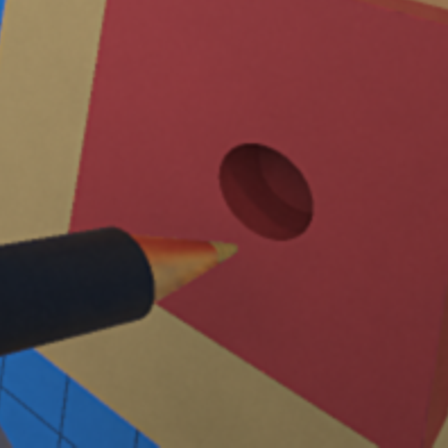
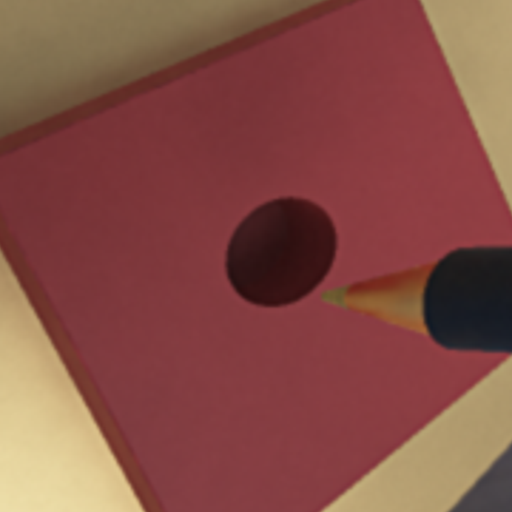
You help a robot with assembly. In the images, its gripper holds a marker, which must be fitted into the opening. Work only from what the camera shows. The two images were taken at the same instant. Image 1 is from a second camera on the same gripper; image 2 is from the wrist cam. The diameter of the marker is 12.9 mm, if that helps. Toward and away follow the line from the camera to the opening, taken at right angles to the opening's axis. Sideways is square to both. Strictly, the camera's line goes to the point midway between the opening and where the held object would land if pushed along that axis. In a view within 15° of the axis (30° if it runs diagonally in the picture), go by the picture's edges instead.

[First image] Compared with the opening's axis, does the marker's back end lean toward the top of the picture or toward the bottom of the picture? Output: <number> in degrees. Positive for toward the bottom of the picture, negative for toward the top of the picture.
-4

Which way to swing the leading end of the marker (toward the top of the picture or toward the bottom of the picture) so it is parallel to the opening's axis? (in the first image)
Up

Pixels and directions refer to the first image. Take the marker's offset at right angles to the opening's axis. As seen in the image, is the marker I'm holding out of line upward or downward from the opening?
downward

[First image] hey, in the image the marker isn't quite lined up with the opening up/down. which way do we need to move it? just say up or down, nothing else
up

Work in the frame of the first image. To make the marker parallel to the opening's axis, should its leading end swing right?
No

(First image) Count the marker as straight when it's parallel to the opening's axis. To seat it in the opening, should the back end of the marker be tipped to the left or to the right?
right
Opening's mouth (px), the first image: [264, 190]
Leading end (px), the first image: [234, 248]
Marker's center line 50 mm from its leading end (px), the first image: [34, 290]
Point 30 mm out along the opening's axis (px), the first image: [207, 225]
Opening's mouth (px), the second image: [283, 251]
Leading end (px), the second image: [324, 296]
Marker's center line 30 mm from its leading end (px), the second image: [458, 297]
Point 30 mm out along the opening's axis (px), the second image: [354, 270]
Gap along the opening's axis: 32.8 mm
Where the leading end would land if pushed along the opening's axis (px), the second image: [249, 270]
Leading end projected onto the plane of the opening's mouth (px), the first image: [295, 206]

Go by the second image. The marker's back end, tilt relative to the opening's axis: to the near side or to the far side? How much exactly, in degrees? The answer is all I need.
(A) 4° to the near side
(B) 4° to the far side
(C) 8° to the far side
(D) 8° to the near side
C

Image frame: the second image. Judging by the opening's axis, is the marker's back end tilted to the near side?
No

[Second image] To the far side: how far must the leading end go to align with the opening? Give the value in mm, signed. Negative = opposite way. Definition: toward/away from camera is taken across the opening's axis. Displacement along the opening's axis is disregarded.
4.0

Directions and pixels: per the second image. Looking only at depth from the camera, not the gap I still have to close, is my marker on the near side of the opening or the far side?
It's on the near side.
